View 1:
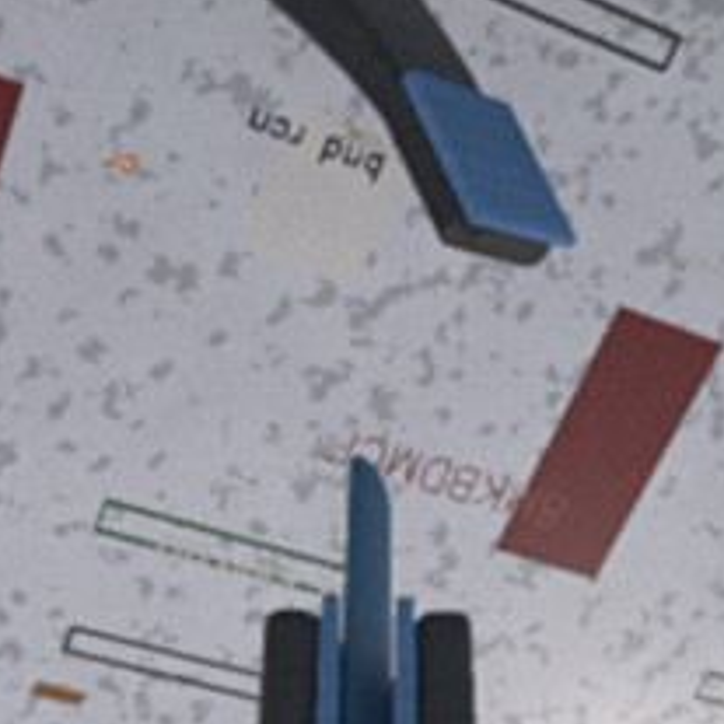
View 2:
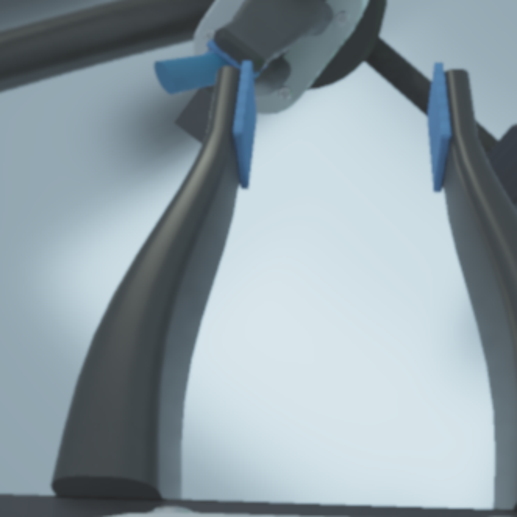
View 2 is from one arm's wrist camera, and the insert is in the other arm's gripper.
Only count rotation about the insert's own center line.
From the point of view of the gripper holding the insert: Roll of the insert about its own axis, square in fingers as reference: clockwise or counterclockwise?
counterclockwise

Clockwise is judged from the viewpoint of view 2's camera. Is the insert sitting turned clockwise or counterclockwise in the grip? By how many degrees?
clockwise, 24 degrees

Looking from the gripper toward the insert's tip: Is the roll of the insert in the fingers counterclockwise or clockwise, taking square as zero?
counterclockwise

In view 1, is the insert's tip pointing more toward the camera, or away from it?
away

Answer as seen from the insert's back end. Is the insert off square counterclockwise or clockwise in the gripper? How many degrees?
counterclockwise, 24 degrees
